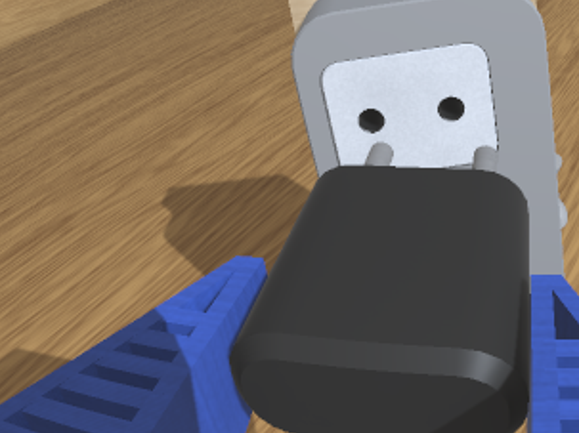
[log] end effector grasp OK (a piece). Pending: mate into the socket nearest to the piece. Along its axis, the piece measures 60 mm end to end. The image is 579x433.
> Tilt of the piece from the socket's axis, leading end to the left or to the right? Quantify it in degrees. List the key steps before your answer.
Leading end at (433, 153)
50 mm back along its center line: (385, 349)
If it were straight, that would be at (455, 345)
The difference has a component of 70.0 px to the left
At about 8.34 px/mm, that's 70.0 / 8.34 = 8.4 mm
Its tail end leans asin(8.4 / 50) = 10° that way, so its leading end points to the right
Answer: 10° right
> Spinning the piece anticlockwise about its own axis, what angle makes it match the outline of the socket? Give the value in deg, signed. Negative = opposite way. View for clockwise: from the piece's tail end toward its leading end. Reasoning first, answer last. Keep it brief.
Across its leading end, its midline runs from (371, 150) to (497, 155)
Matched to the socket, that would run from (372, 157) to (496, 148)
So it's rolled about 7° clockwise
Answer: 7
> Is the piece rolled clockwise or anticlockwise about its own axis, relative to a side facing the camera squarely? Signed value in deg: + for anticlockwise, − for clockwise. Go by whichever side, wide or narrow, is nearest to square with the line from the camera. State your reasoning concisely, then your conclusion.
Across its leading end, its midline runs from (371, 150) to (497, 155)
Square to the camera, that would run from (372, 137) to (495, 168)
So it's rolled about 14° anticlockwise
Answer: 14
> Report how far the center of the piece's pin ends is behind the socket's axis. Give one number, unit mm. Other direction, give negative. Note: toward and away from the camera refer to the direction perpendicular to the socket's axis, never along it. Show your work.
Leading end at (433, 153), socket at (411, 115)
Gap along the axis ≈ 35.2 mm
Pushed straight in, it lands at (426, 81)
Its miss has a component of 32.5 px toward the viewer
Scale that way ≈ 3.96 px/mm
Offset = 32.5 / 3.96 = 8.2 mm
Answer: -8.2
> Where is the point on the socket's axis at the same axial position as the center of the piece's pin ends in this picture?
(414, 193)
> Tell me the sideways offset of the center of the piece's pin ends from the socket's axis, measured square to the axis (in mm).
9.2
